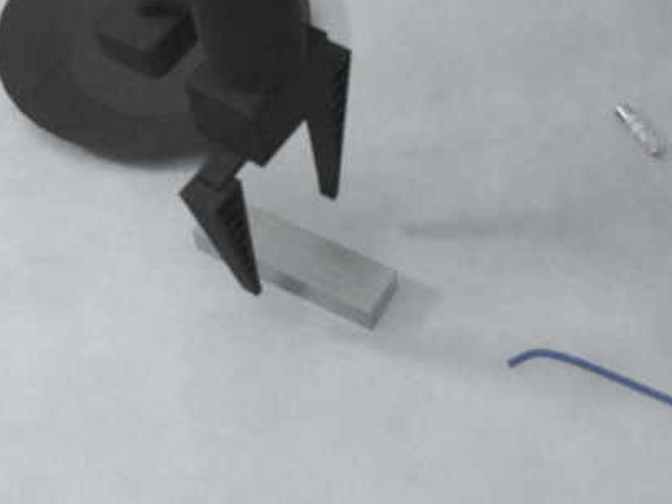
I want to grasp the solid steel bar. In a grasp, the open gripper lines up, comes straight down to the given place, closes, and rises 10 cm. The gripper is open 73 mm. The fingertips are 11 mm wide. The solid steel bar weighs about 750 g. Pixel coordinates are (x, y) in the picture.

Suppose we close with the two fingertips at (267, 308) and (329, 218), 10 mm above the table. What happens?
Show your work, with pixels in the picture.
Way in: clear.
The fingers overlap it by 13 mm from their tips.
Width at the pads: 33 mm
Once gripped, the pads press on it head-on.
Weight: about 750 g
Center of mass: (294, 259), 3 mm horizontally from the middle of where it's gripped
The pads can hold that.
Answer: It's held firmly, and lifts cleanly.
